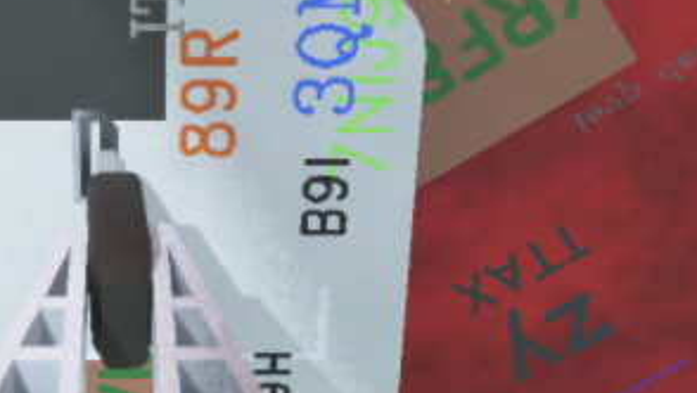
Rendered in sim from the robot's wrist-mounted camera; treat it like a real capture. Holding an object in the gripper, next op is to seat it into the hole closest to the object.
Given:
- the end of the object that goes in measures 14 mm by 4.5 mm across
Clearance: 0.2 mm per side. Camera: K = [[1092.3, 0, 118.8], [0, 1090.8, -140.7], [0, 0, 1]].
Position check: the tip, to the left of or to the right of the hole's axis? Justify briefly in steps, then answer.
Tip at (110, 191), hole at (95, 157)
Gap along the axis ≈ 7.1 mm
Pushed straight in, it lands at (110, 166)
Its miss has a component of 15.6 px to the right
Scale that way ≈ 6.26 px/mm
Offset = 15.6 / 6.26 = 2.5 mm
So: right

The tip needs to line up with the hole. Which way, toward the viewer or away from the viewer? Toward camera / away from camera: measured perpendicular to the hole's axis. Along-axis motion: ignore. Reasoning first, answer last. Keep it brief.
Tip at (110, 191), hole at (95, 157)
Gap along the axis ≈ 7.1 mm
Pushed straight in, it lands at (110, 166)
Its miss has a component of 8.4 px away from the viewer
Scale that way ≈ 5.57 px/mm
Offset = 8.4 / 5.57 = 1.5 mm
So: toward

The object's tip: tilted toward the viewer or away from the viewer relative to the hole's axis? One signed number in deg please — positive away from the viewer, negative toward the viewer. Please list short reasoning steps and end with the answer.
Tip at (110, 191)
30 mm back along its center line: (123, 312)
If it were straight, that would be at (108, 322)
The difference has a component of 9.9 px toward the viewer
At about 6.71 px/mm, that's 9.9 / 6.71 = 1.5 mm
Its back end leans asin(1.5 / 30) = 3° that way, so its tip points away from the viewer
So: 3

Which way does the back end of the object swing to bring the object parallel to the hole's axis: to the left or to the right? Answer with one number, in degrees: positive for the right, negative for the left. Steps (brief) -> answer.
Tip at (110, 191)
30 mm back along its center line: (123, 312)
If it were straight, that would be at (108, 322)
The difference has a component of 14.6 px to the right
At about 7.87 px/mm, that's 14.6 / 7.87 = 1.9 mm
Its back end leans asin(1.9 / 30) = 4° that way, so its tip points to the left
So: -4

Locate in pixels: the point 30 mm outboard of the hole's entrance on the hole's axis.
(90, 276)

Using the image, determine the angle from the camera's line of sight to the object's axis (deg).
30
